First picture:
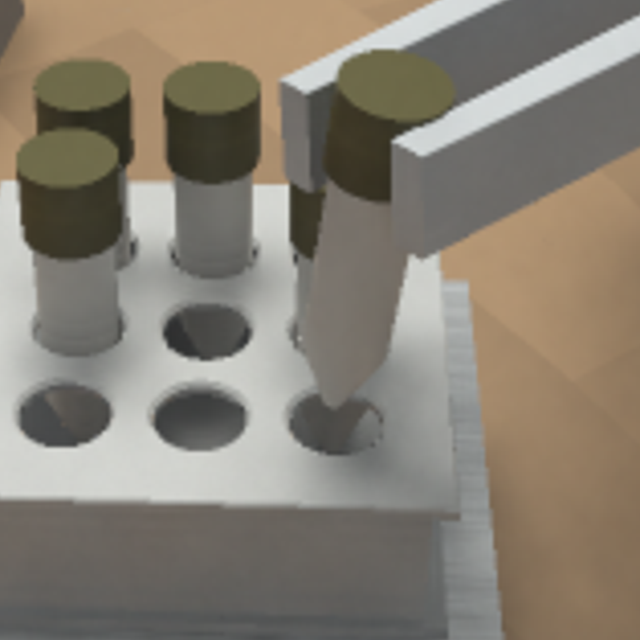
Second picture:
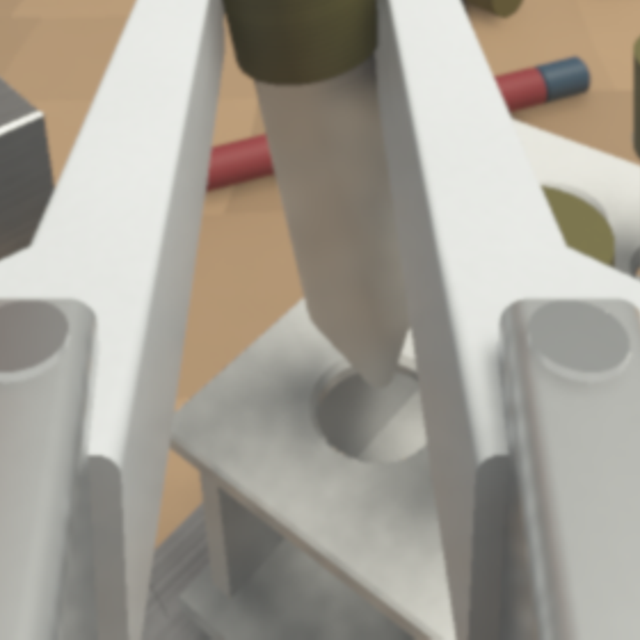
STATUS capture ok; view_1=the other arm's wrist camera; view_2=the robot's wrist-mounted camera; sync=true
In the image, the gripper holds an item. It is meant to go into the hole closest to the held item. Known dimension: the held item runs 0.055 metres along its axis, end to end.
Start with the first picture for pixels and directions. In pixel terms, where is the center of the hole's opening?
(336, 418)
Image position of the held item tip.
(333, 399)
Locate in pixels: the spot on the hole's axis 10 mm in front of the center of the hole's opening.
(338, 365)
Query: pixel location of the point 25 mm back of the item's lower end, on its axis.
(359, 269)
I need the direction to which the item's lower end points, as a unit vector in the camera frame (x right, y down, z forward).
[-0.10, 0.74, 0.66]
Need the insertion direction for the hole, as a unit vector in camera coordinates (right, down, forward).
[0.00, 0.79, 0.61]
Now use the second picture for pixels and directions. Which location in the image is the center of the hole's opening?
(377, 403)
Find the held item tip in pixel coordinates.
(380, 376)
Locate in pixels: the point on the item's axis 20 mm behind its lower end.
(348, 228)
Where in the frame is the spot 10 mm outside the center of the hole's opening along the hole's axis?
(372, 328)
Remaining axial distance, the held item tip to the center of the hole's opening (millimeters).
3.4 mm
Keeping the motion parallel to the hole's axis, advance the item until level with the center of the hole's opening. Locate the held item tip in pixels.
(381, 401)
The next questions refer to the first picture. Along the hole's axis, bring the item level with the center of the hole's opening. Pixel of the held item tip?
(332, 417)
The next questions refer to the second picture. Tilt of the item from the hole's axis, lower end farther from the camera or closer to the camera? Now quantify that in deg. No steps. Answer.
3° farther
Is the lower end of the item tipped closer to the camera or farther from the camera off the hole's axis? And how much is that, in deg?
3° farther
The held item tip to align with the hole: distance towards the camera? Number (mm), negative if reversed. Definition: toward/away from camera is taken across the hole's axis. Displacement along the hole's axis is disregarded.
0.3
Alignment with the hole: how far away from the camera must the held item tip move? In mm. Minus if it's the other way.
-0.3
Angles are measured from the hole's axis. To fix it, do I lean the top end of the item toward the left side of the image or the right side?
Right side
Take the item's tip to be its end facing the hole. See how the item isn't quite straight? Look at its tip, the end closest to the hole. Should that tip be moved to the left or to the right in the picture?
Left
